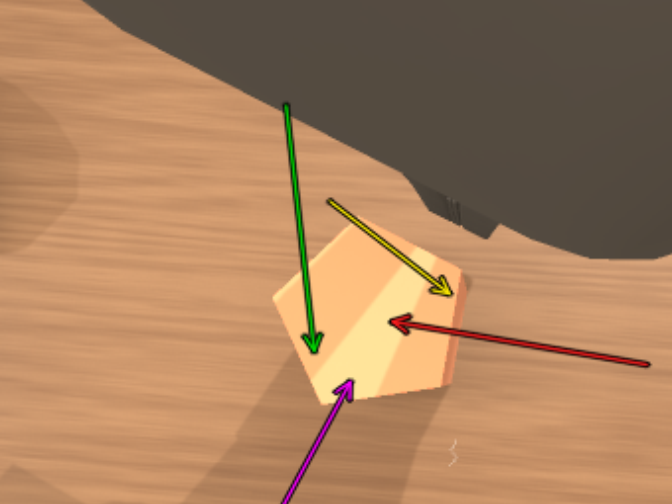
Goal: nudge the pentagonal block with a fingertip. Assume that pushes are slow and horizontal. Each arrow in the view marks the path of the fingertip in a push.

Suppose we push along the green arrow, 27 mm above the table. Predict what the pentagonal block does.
It slides, and turns counterclockwise by about 40° (seen from above).
